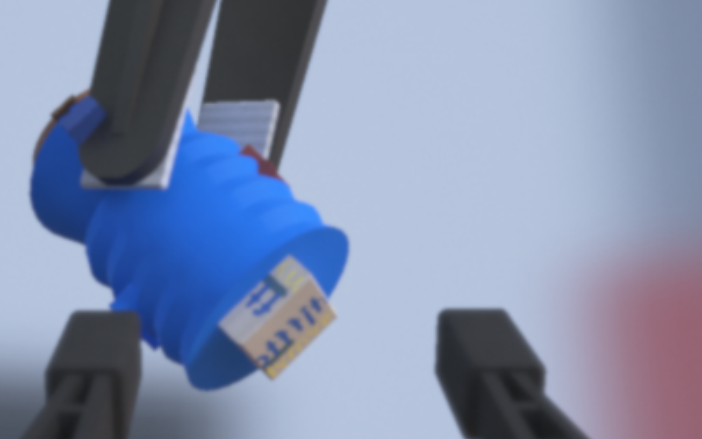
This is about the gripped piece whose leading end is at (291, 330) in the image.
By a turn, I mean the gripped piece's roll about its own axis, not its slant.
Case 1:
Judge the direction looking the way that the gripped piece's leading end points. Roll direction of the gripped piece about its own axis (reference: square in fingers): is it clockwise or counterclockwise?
Counterclockwise
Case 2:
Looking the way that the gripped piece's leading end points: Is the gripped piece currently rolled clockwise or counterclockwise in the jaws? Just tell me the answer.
Counterclockwise
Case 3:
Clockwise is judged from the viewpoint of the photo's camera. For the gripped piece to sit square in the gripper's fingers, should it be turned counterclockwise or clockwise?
Counterclockwise
